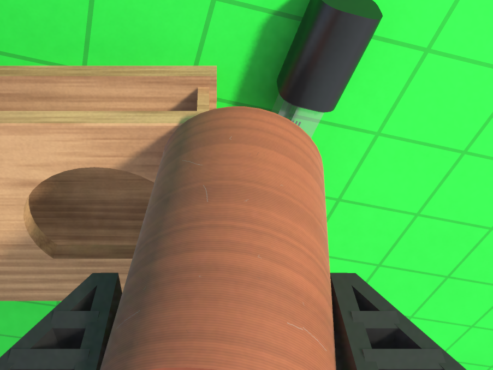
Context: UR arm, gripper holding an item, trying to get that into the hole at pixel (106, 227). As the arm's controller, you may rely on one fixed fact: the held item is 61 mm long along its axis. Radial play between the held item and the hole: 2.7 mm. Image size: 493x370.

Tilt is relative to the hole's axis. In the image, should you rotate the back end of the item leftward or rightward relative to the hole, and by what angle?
Rightward, 7°
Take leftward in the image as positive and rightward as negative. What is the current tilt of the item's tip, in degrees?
-7°
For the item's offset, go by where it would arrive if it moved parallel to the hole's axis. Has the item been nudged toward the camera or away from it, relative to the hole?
Toward it
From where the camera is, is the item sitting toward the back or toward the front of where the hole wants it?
front
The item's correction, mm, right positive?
-34 mm
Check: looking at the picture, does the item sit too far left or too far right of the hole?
Too far right
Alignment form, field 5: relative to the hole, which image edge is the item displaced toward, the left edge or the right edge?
Right edge
